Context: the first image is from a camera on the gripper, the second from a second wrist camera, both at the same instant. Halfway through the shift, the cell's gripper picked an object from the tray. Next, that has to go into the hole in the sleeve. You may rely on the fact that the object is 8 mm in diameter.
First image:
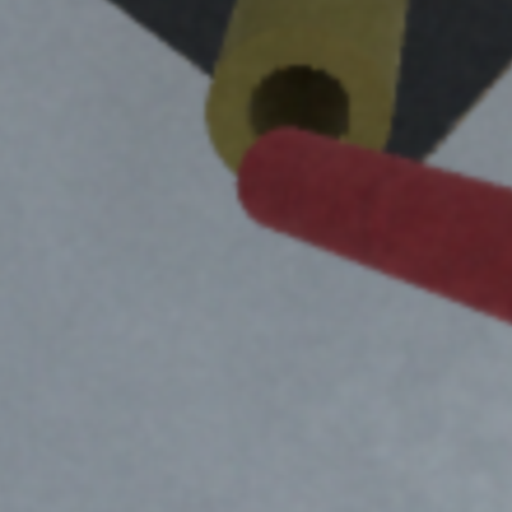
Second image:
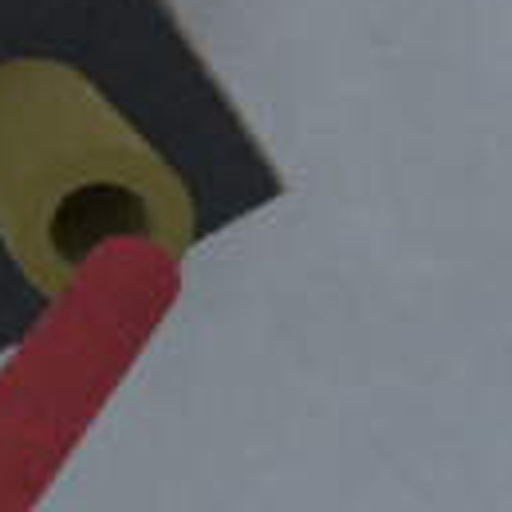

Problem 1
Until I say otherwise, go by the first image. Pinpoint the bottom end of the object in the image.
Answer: (283, 178)

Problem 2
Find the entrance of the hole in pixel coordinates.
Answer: (298, 112)

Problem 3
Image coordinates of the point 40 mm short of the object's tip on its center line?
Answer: (491, 247)

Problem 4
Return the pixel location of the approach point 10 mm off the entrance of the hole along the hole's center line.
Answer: (286, 168)

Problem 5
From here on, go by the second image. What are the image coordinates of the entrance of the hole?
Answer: (101, 228)

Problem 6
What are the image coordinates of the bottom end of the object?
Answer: (133, 276)

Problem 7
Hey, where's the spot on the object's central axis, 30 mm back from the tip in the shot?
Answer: (1, 456)

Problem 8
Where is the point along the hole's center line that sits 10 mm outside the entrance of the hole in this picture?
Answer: (128, 264)

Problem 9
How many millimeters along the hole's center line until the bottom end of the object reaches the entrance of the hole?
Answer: 12 mm

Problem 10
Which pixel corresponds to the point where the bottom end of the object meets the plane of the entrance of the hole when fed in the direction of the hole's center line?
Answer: (100, 231)

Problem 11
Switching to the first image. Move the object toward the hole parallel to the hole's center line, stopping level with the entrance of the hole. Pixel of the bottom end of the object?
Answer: (298, 109)

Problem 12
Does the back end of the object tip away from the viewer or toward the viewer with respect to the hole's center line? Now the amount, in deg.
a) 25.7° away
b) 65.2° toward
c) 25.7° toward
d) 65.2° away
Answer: c

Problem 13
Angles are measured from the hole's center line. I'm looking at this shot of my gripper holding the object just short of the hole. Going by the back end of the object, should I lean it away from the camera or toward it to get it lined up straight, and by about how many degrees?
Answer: Away from the camera, 25.7°

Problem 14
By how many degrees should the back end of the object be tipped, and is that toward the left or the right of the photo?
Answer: 21.1°, toward the left.

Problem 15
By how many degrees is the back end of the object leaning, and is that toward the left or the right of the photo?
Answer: 21.1°, toward the right.

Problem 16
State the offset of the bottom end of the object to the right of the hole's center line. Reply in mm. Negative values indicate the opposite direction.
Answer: 0
